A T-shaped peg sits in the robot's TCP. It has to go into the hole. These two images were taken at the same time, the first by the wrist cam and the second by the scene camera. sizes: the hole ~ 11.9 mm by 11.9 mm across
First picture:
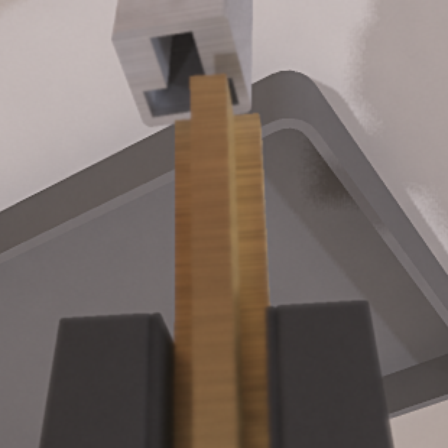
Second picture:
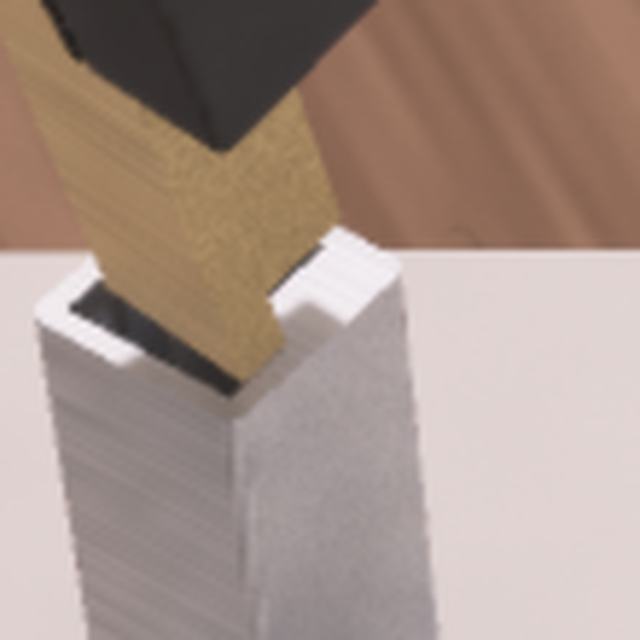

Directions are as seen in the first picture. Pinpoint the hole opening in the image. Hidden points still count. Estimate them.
x=183, y=74

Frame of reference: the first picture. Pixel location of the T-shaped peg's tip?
x=214, y=105

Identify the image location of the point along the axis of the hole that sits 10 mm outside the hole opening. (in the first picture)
x=179, y=124

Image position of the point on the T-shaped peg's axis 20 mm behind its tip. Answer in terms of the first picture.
x=217, y=238

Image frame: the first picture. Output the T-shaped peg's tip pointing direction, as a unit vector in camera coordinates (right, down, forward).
[-0.07, -0.89, 0.45]

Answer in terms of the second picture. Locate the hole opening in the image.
x=218, y=289

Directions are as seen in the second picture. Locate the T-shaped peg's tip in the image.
x=245, y=267

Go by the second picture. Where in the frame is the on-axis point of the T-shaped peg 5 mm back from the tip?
x=224, y=214

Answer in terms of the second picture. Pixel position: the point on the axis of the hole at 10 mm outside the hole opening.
x=201, y=160

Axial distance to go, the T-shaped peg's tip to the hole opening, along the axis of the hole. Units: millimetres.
5.2 mm

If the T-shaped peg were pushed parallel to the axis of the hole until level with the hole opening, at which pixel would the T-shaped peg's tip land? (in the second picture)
x=253, y=334

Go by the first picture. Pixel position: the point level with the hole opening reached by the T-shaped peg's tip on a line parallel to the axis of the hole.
x=215, y=79

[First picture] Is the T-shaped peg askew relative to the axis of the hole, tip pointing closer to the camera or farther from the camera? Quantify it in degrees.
11 degrees closer

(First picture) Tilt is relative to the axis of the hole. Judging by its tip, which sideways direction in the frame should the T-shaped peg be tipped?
Right

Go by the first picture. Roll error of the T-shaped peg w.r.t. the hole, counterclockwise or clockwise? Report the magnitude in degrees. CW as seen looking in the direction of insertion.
6 degrees clockwise

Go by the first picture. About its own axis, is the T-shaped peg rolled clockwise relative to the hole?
yes
